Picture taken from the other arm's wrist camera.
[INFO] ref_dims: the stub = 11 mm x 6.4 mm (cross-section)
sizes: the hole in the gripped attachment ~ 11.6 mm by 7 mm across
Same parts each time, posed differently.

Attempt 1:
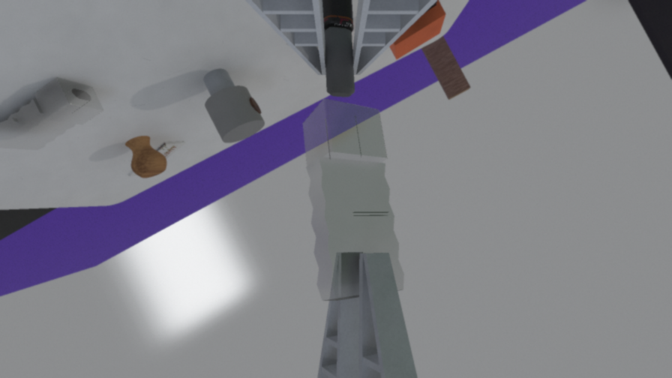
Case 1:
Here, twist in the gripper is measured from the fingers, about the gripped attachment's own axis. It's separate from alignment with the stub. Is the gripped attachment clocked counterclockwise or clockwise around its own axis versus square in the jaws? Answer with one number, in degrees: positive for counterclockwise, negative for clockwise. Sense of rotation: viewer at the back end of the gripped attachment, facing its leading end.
0
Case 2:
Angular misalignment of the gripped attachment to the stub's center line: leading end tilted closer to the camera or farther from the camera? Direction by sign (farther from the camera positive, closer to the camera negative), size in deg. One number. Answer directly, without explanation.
6
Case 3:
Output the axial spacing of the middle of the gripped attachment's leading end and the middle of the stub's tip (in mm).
11.3 mm

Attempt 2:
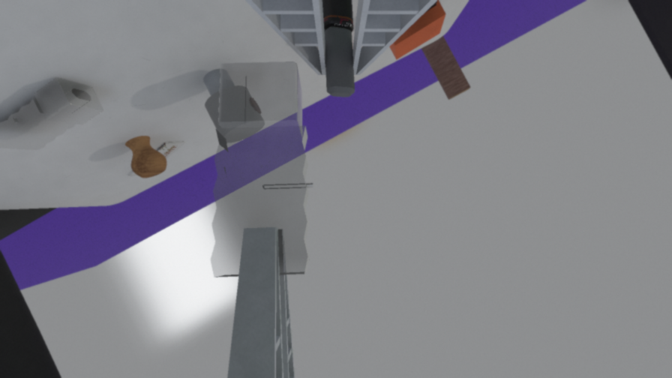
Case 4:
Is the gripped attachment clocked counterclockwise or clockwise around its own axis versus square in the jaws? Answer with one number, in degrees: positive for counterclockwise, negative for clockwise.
1
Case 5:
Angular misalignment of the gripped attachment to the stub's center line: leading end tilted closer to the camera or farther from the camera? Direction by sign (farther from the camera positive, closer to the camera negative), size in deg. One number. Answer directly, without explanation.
1
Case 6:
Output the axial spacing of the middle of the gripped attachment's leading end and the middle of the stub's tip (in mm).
2.8 mm

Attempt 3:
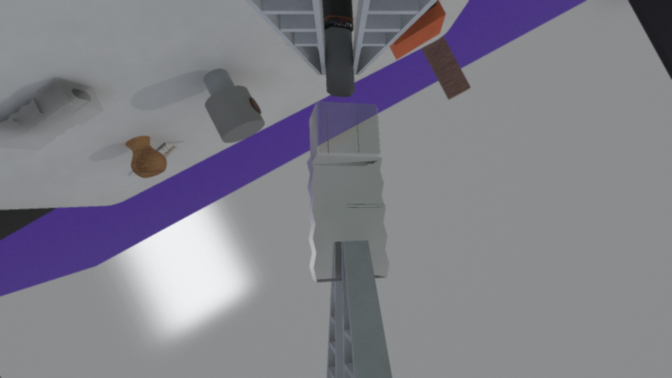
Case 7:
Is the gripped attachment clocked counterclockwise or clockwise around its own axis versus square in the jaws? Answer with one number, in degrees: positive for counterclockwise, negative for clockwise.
0
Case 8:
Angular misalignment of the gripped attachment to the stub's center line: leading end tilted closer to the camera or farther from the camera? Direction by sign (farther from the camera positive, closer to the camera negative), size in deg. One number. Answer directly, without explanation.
0
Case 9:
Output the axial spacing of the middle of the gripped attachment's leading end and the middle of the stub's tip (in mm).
7.2 mm

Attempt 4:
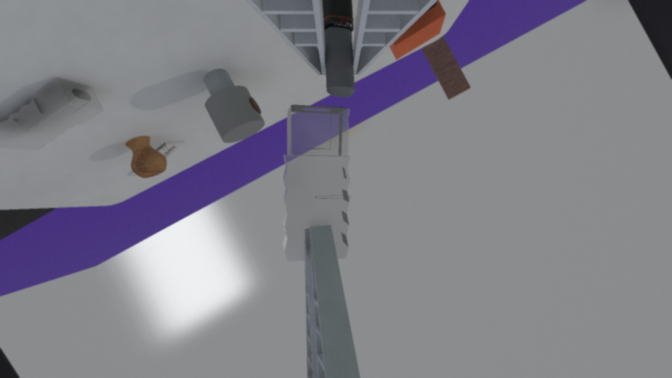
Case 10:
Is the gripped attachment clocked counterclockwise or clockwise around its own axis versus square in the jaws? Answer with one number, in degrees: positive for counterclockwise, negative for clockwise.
0
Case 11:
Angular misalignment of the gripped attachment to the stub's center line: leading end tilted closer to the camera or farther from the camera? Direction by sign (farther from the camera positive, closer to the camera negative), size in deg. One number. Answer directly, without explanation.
-15
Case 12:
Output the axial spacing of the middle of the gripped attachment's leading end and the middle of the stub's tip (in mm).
2.4 mm

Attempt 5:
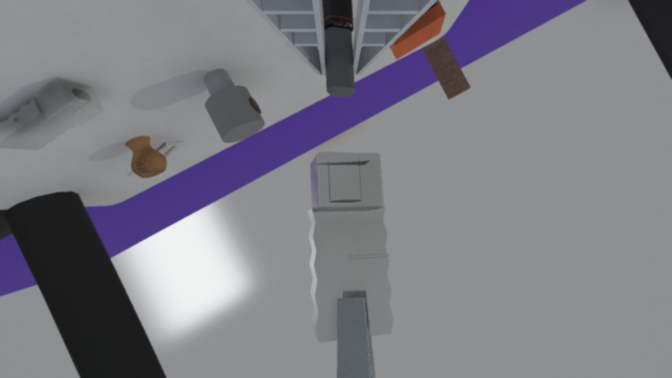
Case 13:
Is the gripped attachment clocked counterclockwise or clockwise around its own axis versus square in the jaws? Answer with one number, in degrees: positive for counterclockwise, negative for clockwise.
-21
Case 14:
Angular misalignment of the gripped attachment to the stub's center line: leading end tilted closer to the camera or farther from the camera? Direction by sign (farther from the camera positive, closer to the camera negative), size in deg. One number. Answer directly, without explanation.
0
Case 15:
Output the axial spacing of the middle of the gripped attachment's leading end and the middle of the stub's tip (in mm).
25.3 mm

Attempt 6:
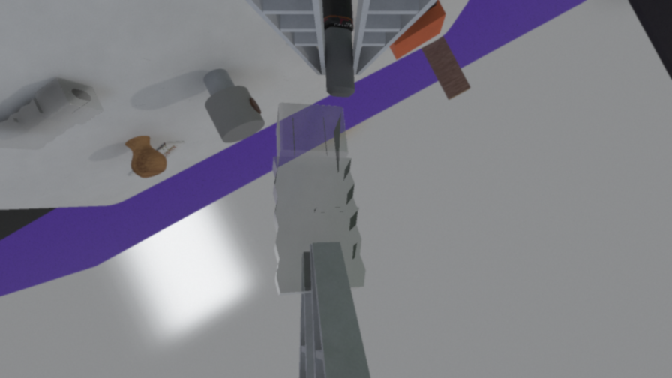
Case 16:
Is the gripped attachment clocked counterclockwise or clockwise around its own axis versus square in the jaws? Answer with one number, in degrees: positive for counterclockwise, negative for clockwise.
3
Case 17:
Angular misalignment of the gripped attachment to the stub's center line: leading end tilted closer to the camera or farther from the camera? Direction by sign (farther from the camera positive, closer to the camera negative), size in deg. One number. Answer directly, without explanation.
12
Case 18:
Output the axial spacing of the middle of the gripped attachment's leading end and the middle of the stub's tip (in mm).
10.2 mm

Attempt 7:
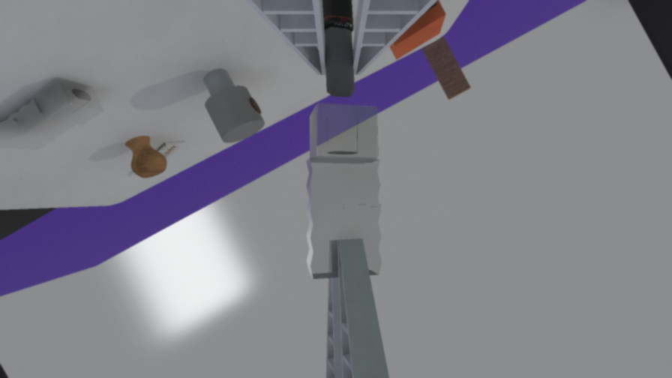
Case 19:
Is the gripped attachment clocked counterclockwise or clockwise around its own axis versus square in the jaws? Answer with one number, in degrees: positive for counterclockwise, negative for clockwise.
0
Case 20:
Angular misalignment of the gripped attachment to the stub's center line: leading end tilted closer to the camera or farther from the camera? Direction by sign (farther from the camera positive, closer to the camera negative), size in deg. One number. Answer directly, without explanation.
-7
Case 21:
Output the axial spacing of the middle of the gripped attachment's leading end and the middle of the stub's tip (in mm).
6.9 mm

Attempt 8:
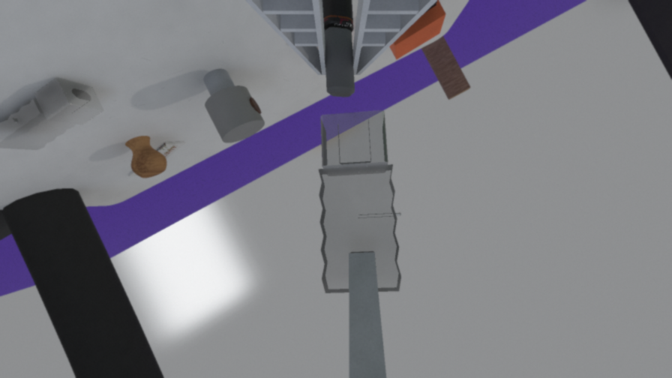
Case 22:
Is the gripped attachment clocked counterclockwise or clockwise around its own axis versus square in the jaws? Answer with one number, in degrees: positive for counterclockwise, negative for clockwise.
0
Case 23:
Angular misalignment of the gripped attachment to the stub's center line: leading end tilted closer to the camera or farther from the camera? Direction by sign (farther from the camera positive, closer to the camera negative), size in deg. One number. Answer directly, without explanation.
0
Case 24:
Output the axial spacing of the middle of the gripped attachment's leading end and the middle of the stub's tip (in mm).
11.2 mm
